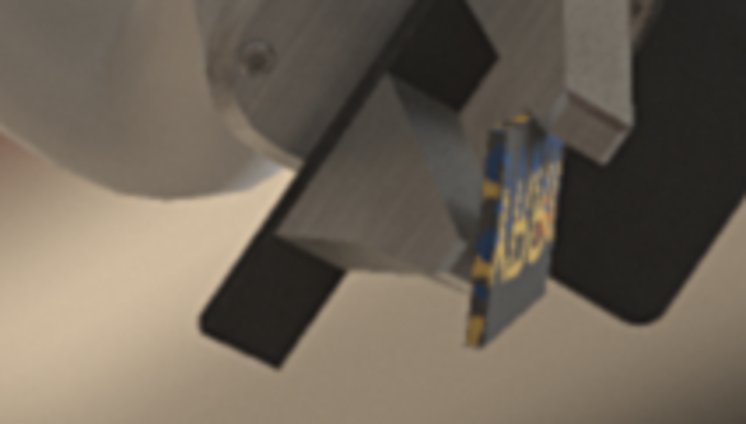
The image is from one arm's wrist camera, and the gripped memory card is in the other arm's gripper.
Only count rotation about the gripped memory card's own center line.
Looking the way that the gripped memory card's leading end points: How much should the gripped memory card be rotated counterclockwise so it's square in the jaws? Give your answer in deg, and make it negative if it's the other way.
29.0
